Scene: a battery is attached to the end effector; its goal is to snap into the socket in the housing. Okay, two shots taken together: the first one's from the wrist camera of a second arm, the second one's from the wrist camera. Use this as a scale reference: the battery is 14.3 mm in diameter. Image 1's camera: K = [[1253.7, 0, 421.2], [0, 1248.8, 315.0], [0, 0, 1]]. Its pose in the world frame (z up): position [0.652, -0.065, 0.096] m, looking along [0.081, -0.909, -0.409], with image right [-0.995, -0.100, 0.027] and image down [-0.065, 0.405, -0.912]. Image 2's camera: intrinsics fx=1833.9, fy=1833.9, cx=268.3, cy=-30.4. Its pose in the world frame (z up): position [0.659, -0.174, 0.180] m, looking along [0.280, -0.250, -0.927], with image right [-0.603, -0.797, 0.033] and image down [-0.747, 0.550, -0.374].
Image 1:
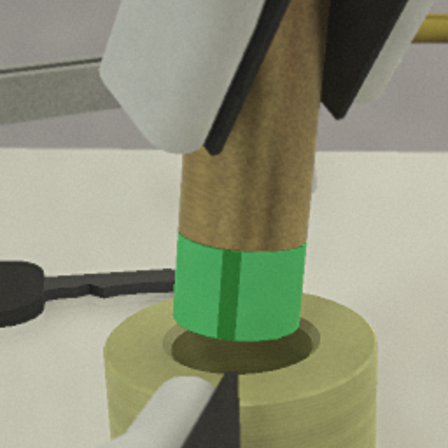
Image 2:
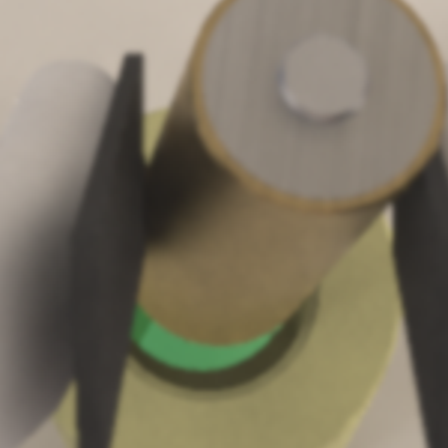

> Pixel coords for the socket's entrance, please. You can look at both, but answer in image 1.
(242,339)
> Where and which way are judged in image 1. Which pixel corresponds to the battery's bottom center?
(236,321)
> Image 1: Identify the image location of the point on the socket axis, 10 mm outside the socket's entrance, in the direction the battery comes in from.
(239,258)
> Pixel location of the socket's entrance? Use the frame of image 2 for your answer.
(208,287)
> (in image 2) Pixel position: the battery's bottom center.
(199,279)
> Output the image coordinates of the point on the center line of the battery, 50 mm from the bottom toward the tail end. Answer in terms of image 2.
(320,82)
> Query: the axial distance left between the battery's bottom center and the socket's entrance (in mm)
2.4 mm
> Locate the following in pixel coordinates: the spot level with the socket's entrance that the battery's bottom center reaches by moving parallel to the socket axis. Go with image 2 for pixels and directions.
(199,285)
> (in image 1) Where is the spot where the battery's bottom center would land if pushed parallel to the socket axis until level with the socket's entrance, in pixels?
(237,340)
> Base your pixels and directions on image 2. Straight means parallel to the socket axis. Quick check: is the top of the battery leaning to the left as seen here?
No.
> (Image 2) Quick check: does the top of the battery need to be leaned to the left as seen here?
Yes.
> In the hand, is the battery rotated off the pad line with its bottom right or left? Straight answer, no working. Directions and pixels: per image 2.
Left
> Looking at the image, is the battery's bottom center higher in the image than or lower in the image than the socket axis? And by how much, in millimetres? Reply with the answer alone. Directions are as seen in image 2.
Higher, 0.1 mm
